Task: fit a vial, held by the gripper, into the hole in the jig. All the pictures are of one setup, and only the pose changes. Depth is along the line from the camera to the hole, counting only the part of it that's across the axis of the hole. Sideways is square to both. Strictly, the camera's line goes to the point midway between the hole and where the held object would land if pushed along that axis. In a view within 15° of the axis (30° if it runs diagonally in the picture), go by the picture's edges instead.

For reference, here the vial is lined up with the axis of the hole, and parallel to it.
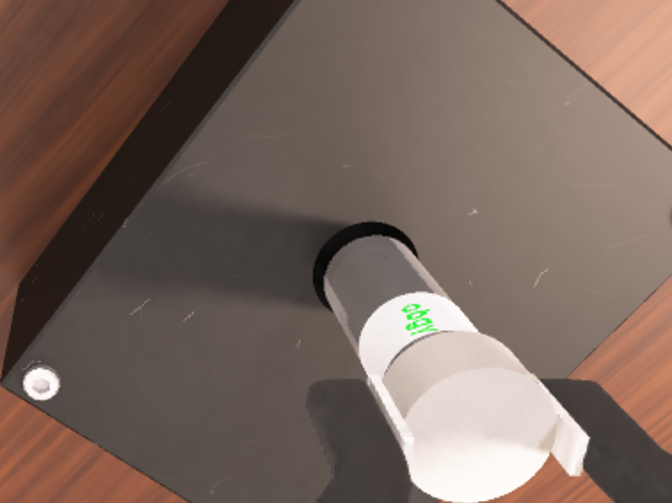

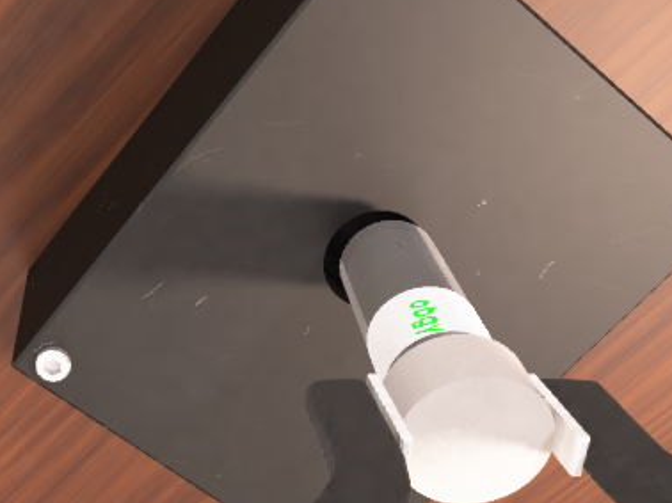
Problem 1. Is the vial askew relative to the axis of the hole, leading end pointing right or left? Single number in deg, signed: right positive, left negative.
3

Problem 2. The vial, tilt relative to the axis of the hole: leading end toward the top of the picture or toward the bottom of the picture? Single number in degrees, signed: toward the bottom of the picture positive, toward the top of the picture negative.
-4

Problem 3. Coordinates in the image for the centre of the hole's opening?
[375, 260]

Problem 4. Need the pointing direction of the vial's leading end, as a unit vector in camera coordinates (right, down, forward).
[0.05, -0.48, 0.88]

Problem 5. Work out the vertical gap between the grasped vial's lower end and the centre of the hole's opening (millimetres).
5.9 mm

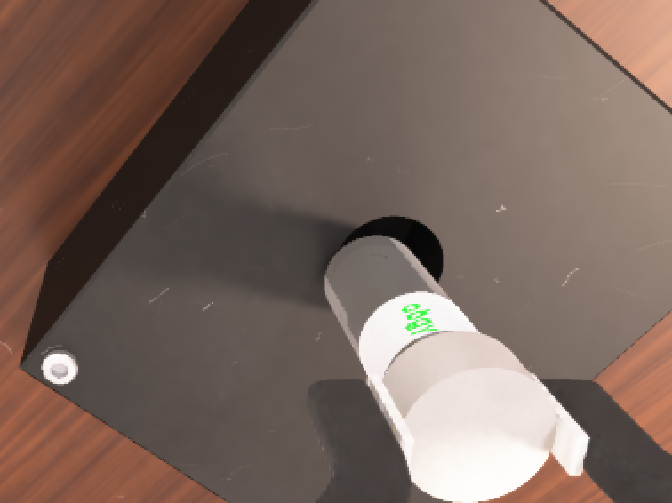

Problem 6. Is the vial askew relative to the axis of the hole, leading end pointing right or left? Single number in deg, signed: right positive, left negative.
-4

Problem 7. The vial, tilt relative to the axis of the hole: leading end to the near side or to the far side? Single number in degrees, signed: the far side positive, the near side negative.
0

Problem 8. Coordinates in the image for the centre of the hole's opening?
[388, 266]

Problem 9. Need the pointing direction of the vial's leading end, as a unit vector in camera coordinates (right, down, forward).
[0.00, -0.41, 0.91]

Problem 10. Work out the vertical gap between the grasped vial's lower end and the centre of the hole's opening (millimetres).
1.0 mm

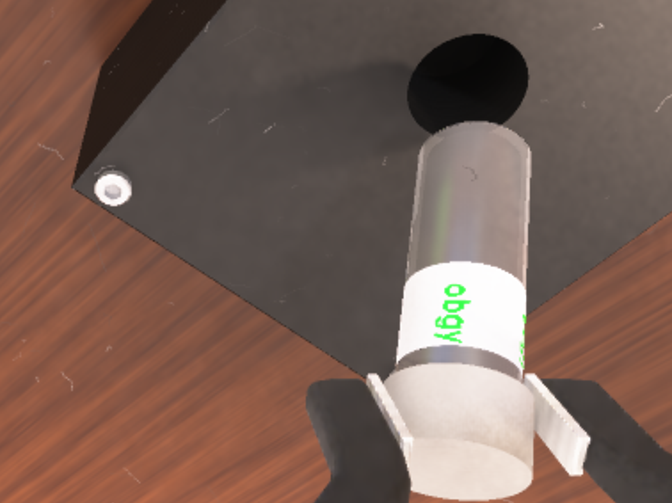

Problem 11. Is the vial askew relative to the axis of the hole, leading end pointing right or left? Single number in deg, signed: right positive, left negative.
17

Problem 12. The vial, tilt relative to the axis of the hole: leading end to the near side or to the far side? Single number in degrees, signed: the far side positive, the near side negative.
-14

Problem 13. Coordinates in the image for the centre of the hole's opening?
[467, 88]

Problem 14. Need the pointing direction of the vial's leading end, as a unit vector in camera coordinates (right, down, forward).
[0.24, -0.85, 0.47]

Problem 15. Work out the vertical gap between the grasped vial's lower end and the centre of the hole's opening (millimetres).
12.2 mm

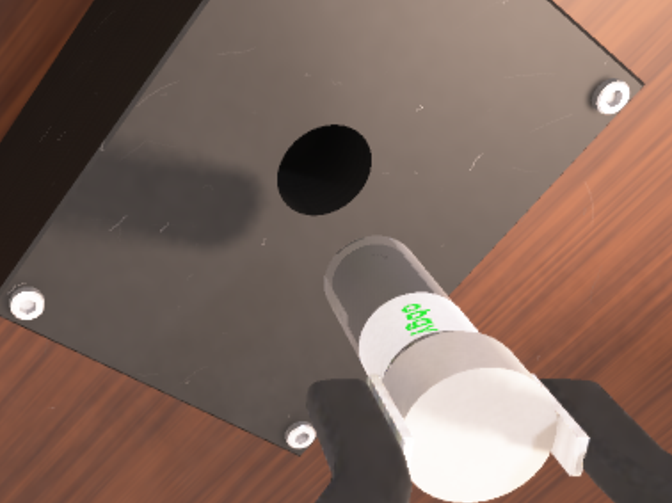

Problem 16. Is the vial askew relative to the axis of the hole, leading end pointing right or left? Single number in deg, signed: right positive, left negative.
2

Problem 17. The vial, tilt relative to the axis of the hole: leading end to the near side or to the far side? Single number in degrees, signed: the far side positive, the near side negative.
14

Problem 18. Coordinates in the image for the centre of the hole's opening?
[324, 171]

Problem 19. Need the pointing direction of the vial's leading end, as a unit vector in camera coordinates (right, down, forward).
[0.00, -0.41, 0.91]

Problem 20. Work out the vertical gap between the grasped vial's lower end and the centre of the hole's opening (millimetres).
22.8 mm

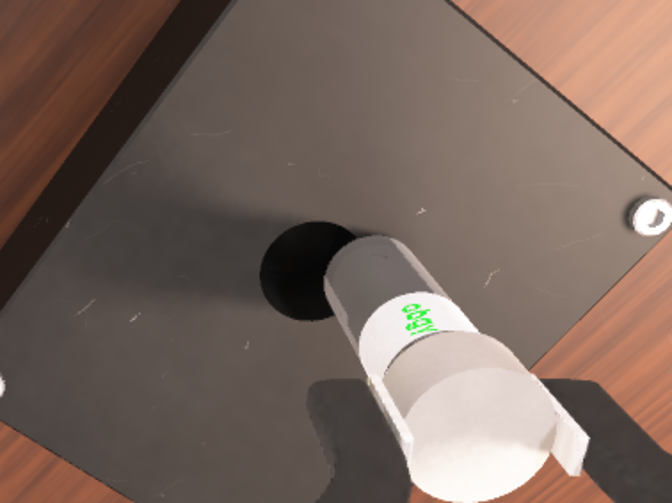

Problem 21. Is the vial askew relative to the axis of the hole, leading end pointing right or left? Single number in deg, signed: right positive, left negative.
0

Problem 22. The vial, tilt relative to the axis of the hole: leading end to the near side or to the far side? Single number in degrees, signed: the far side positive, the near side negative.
0

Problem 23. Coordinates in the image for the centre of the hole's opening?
[313, 272]

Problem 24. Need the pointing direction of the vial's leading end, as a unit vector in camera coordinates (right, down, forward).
[0.00, -0.41, 0.91]

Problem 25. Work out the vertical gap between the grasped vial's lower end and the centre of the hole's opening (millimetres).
0.1 mm
